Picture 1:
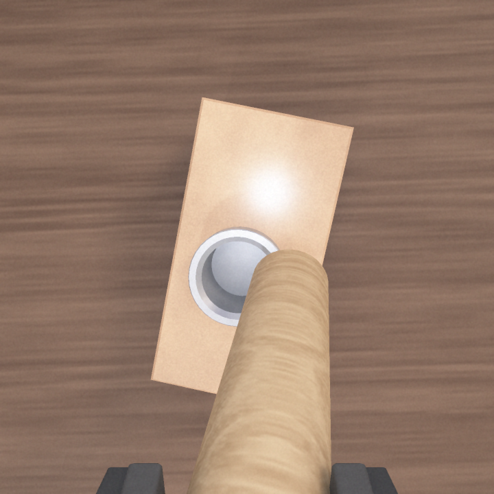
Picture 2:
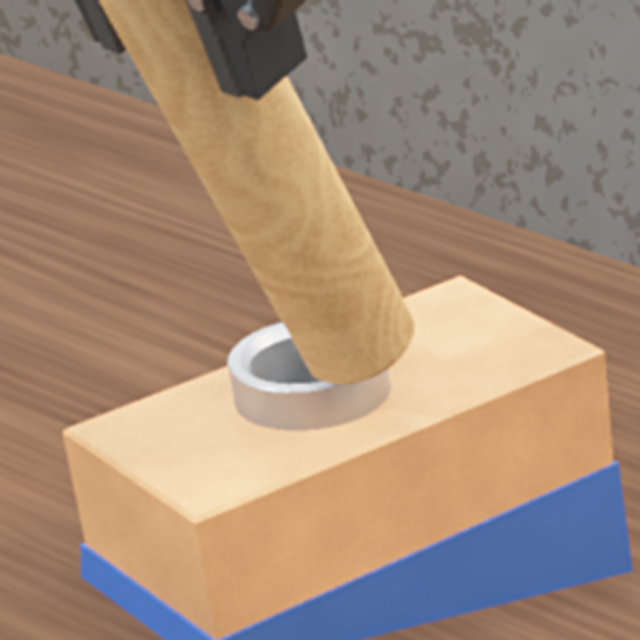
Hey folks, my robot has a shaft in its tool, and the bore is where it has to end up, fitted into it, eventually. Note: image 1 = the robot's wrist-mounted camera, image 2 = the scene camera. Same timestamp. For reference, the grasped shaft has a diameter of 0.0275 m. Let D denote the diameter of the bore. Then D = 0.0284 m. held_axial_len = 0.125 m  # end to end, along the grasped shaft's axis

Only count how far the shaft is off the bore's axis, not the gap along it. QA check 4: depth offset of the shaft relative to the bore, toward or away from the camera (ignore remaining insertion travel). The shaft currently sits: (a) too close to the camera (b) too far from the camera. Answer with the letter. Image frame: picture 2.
a

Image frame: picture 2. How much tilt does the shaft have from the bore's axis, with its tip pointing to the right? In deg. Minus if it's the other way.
18

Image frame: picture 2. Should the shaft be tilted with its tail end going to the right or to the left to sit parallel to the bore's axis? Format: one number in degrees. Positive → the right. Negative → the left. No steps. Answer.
18

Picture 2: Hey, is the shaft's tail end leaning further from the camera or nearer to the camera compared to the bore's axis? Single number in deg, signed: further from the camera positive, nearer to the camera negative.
-8

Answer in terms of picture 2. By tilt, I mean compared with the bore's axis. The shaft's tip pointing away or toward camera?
away
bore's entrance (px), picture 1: [237, 278]
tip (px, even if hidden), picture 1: [290, 280]
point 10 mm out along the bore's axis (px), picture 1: [235, 284]
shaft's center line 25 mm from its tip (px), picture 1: [284, 320]
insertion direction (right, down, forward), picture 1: [0.05, -0.12, 0.99]
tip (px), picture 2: [365, 350]
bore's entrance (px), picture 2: [307, 353]
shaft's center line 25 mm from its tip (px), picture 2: [320, 269]
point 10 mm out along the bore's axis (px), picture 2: [301, 315]
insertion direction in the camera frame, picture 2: [0.04, 0.81, 0.58]
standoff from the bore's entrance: 6.0 mm
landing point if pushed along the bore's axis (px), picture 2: [368, 373]
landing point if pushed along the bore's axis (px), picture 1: [289, 277]

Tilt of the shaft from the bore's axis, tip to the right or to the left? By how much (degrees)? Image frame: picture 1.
right, 6°

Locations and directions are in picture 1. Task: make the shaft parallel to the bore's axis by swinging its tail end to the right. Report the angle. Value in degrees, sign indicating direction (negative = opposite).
6
